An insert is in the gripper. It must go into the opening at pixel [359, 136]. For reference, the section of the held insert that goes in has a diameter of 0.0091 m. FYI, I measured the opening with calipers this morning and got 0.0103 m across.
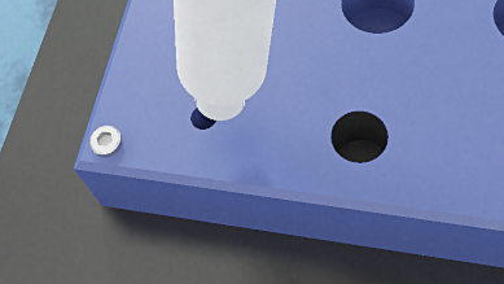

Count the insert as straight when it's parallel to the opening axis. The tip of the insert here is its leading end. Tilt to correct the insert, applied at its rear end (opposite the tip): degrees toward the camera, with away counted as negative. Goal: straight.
-4°
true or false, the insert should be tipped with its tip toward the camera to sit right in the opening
true
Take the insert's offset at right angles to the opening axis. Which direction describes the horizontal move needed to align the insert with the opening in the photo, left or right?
Right
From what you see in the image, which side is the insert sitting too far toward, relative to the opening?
The left
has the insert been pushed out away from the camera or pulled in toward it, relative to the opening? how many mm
pushed out away from the camera, 8.6 mm
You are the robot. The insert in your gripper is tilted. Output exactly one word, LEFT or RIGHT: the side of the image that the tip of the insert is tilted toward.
LEFT
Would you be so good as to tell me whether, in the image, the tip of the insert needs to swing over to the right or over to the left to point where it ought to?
It needs to swing 10° over to the right.
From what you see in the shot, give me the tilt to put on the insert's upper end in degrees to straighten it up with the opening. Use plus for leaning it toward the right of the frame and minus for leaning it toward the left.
-10°
